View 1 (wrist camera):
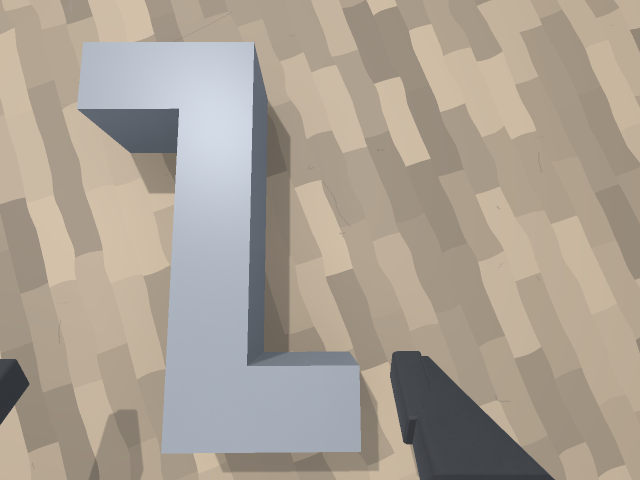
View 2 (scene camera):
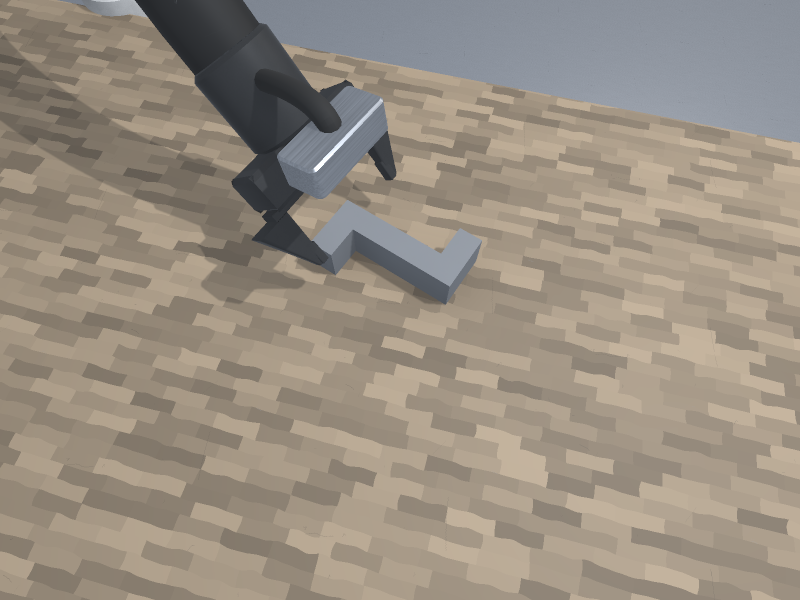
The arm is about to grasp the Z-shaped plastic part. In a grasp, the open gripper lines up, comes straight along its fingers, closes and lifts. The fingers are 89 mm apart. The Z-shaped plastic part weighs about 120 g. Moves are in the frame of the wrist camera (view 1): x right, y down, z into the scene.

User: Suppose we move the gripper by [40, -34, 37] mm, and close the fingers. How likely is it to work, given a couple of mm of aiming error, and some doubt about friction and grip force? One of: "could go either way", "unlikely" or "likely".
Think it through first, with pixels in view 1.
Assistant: Open fingertips: [223, 232] and [489, 228]
Their height above the table: 12 mm
Way in: a finger hits the Z-shaped plastic part at [198, 306].
Answer: unlikely

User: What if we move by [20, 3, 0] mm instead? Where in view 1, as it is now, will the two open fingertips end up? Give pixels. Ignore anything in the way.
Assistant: [107, 383] and [472, 376]

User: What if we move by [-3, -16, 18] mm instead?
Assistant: [61, 294] and [370, 289]

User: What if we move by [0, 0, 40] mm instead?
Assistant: [109, 333] and [370, 328]

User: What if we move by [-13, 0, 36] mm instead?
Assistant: [63, 336] and [333, 331]

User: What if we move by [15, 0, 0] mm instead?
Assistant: [88, 371] and [453, 363]

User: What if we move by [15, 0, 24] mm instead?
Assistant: [132, 345] and [425, 339]
